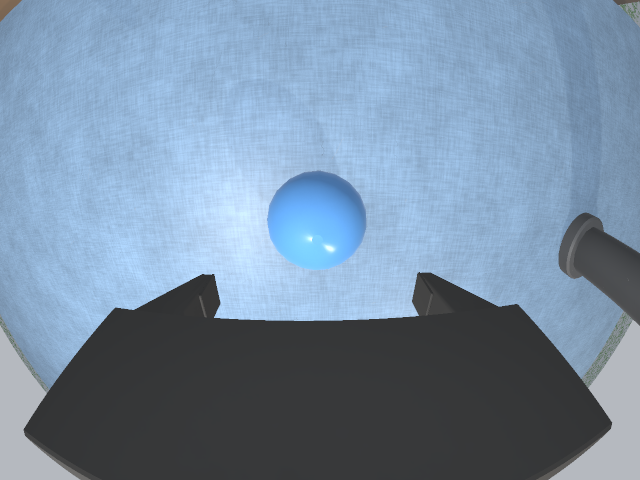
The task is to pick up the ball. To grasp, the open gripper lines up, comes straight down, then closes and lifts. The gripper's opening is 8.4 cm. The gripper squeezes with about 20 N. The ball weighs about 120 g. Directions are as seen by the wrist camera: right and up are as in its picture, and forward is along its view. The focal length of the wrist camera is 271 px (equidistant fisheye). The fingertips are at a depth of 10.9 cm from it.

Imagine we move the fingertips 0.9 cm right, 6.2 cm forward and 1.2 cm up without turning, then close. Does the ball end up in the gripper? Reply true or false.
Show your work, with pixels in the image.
Open fingertips: [265, 253] and [395, 252]
Their height above the table: 6.8 cm
Way in: clear.
The fingers overlap it by 0.4 cm from their tips.
They meet a corner or a slope.
That's too steep for friction to hold.
Answer: false

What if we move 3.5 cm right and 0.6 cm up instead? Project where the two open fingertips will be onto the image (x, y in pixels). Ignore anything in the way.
[299, 276] and [483, 270]

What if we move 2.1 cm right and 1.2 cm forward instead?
[270, 285] and [445, 281]
